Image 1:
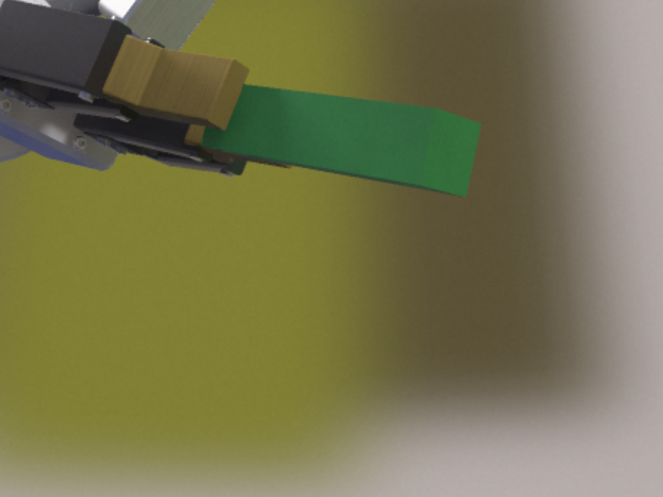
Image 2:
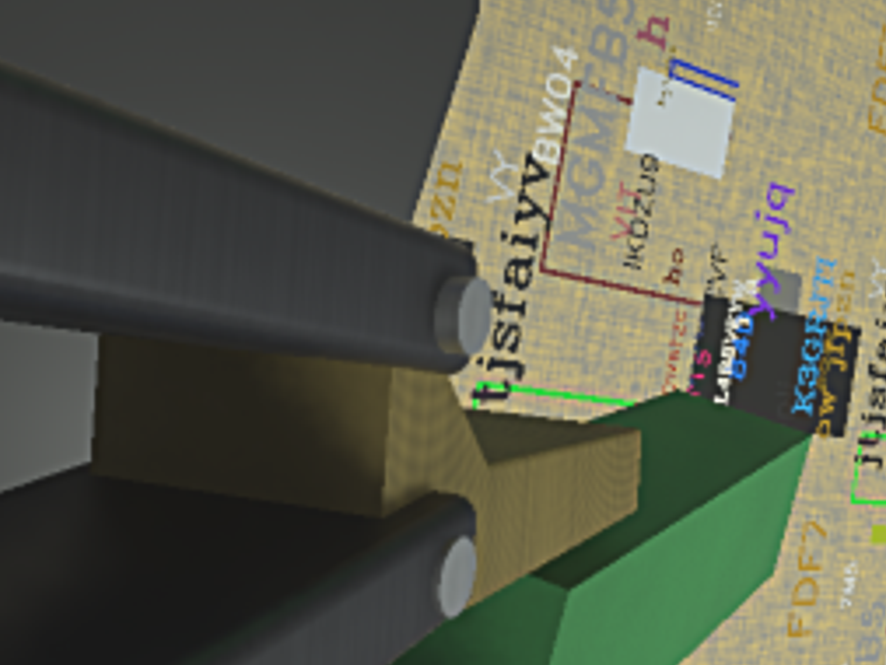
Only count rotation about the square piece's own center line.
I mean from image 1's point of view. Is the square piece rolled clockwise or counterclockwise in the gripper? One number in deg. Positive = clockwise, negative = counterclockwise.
-12.1
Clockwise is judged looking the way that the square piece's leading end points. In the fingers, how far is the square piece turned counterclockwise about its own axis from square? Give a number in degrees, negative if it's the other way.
-12.1
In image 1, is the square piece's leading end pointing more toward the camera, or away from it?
Toward
